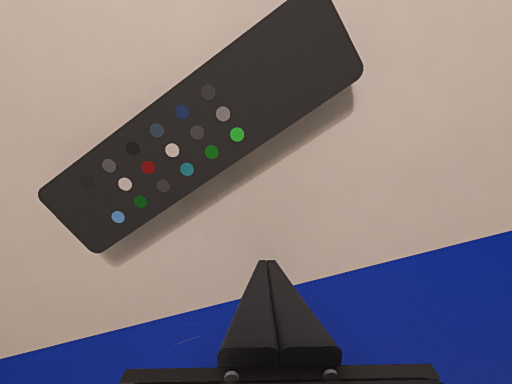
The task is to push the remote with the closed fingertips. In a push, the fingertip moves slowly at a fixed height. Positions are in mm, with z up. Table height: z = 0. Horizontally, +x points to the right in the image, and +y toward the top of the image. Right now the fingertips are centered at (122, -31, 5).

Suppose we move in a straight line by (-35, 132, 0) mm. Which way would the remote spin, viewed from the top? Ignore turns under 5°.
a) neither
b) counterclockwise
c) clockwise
b
